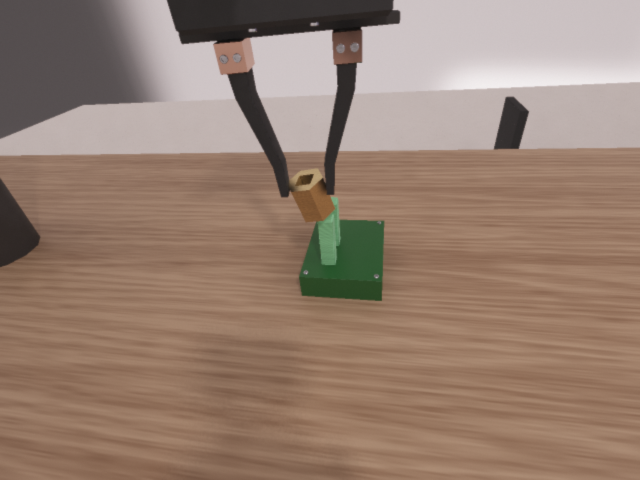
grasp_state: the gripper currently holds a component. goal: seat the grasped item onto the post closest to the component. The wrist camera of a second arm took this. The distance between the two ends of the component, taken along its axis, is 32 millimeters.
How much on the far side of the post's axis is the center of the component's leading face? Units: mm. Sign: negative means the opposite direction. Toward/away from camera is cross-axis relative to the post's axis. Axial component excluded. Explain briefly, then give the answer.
Lower end at (318, 210), post at (325, 217)
Gap along the axis ≈ 9.2 mm
Pushed straight on, it lands at (319, 220)
Its miss has a component of 2.3 px closer to the camera
Scale that way ≈ 0.64 px/mm
Offset = 2.3 / 0.64 = 3.6 mm
Answer: -3.6
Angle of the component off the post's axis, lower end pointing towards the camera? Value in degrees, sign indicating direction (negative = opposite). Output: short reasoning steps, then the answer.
Lower end at (318, 210)
30 mm back along its center line: (305, 182)
If it were straight, that would be at (315, 177)
The difference has a component of 2.0 px closer to the camera
At about 0.58 px/mm, that's 2.0 / 0.58 = 3.4 mm
Its back end leans asin(3.4 / 30) = 7° that way, so its lower end points farther from the camera
Answer: -7
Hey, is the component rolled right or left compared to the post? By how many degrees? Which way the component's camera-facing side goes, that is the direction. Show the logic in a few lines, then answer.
Across its lower end, its midline runs from (302, 212) to (334, 209)
Matched to the post, that would run from (302, 213) to (334, 207)
So it's rolled about 6° left
Answer: 6 deg left
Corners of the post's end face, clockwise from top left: (320, 213), (332, 213), (331, 220), (318, 220)
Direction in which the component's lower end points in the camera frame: [0.32, 0.68, 0.66]
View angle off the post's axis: 57 deg
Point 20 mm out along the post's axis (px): (324, 196)
